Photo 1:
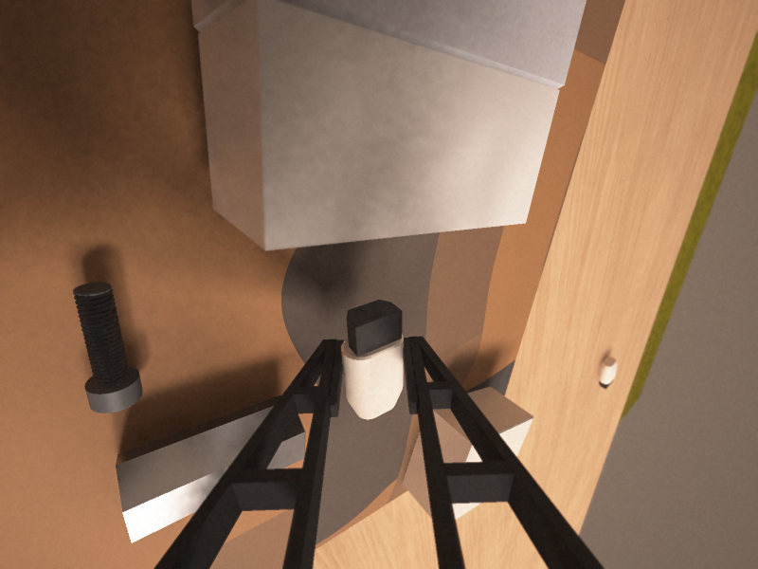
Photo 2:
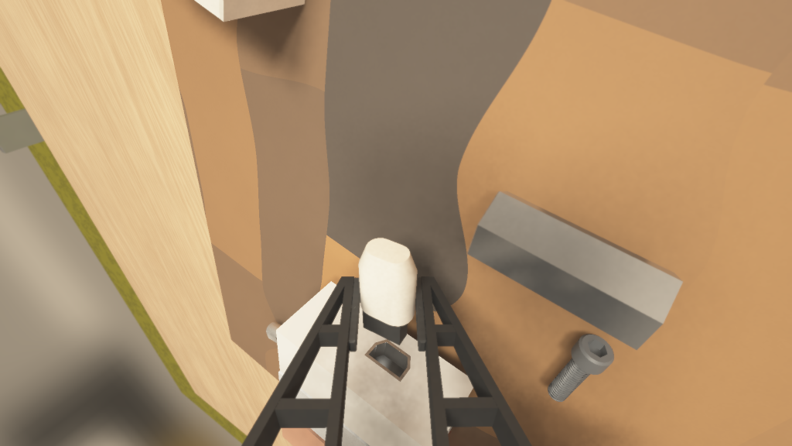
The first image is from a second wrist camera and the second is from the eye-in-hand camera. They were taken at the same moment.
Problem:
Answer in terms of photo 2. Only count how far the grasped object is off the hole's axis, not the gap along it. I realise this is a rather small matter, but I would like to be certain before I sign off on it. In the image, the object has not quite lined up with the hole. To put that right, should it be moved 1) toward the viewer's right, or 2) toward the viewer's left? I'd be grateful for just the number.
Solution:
1
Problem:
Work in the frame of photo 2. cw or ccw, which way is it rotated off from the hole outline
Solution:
ccw
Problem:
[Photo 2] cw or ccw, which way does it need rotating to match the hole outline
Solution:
cw
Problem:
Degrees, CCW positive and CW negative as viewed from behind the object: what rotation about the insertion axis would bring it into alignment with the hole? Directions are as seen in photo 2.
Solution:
-5°
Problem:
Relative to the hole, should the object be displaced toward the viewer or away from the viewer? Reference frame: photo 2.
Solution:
Away from the viewer
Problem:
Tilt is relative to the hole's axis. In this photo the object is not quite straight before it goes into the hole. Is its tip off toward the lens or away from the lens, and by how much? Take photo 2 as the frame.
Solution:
Toward the lens, 4°
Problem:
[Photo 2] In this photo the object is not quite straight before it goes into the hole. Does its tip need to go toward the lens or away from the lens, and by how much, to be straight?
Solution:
Away from the lens, 4°
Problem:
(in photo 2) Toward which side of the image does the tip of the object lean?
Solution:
Right
